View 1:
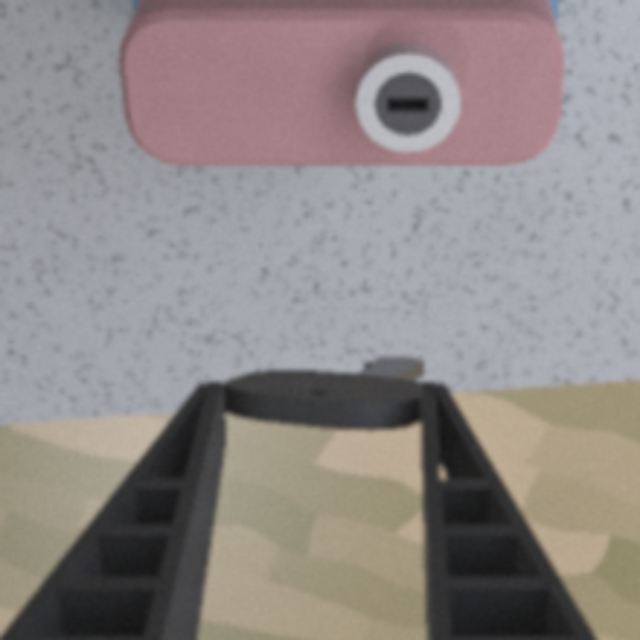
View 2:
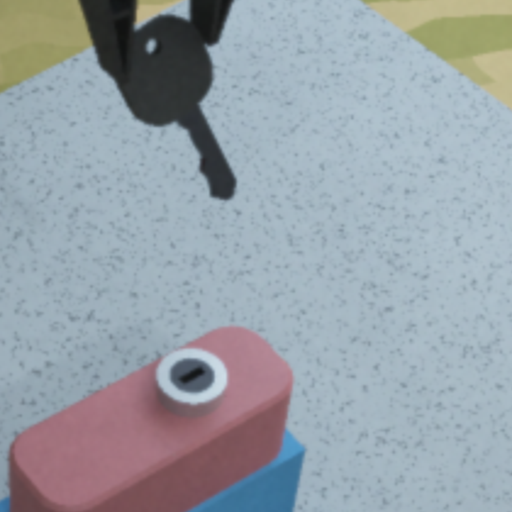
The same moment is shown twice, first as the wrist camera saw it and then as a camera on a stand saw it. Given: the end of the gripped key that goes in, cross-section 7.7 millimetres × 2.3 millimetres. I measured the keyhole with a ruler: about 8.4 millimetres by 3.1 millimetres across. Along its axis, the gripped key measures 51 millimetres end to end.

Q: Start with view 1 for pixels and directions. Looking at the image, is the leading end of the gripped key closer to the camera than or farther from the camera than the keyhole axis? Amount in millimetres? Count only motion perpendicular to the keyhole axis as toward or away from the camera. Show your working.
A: View 1: tip at [404, 363], keyhole at [408, 104]
View 2: tip at [228, 197], keyhole at [192, 375]
Let g be the gap along the axis, d the offset away from view 1's camera, and s the offset to the right in view 1
s ≈ -1.7 mm
In view 1 it looks 39.0 mm out along the axis: 0.39 g + 0.92 d + 0.01 s = 39.0
In view 2 it looks 46.4 mm out along the axis: 0.64 g - 0.56 d + 0.53 s = 46.4
Solving: g = 81.0 mm, d = 8.1 mm
=> 8.1 mm farther
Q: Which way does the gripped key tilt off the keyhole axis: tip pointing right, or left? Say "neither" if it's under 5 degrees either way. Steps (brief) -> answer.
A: Tip at [404, 363]
50 mm back along its center line: [302, 410]
If it were straight, that would be at [409, 590]
The difference has a component of 99.5 px left
At about 8.33 px/mm, that's 99.5 / 8.33 = 11.9 mm
Its back end leans asin(11.9 / 50) = 14° that way, so its tip points right
=> Right
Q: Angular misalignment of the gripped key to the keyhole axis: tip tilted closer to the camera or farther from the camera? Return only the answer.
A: Farther
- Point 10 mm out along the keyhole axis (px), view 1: [408, 124]
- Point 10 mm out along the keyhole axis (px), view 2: [194, 353]
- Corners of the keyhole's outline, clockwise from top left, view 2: [177, 378], [200, 366], [206, 372], [183, 385]
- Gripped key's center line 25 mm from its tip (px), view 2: [188, 118]
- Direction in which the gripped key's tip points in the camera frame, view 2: [0.39, 0.72, 0.58]
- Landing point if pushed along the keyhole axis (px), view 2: [205, 395]
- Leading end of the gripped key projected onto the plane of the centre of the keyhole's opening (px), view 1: [400, 142]
